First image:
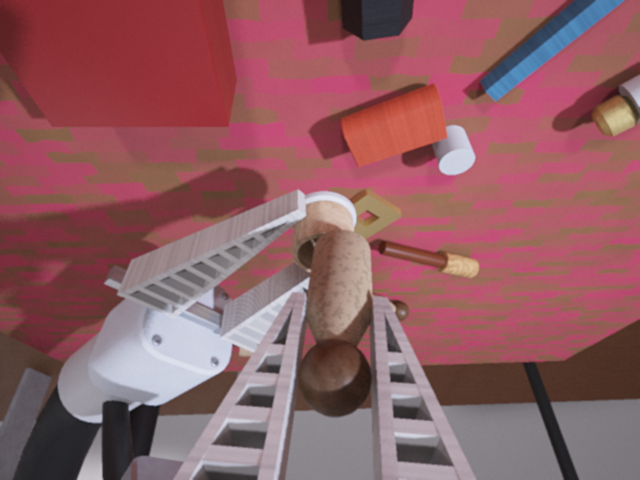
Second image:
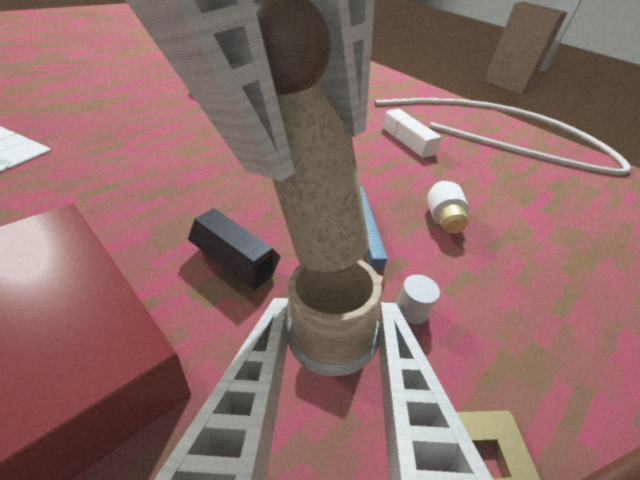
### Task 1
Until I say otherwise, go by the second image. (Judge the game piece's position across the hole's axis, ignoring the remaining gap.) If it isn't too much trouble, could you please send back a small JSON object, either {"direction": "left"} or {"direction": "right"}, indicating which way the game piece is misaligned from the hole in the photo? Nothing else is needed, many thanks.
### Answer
{"direction": "left"}

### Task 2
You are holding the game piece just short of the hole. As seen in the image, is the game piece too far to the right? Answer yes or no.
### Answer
No

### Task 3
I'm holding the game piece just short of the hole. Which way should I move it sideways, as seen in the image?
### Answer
Right.

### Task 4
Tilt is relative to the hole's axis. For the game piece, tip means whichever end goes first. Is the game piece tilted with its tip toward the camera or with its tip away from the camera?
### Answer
It's tilted 4° with its tip toward the camera.

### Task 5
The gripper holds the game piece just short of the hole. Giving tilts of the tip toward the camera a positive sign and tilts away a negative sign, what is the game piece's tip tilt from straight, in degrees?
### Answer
+4°

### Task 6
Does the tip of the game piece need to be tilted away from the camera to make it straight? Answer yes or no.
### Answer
yes

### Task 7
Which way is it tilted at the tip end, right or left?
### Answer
right

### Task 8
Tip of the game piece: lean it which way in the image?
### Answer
Left

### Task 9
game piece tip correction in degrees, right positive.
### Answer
-11

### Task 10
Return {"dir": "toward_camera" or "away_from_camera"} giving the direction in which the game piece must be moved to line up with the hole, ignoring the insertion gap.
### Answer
{"dir": "toward_camera"}

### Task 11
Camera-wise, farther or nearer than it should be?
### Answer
Farther

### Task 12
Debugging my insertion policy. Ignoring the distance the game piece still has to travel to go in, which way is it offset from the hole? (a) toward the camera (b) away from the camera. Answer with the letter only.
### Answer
b
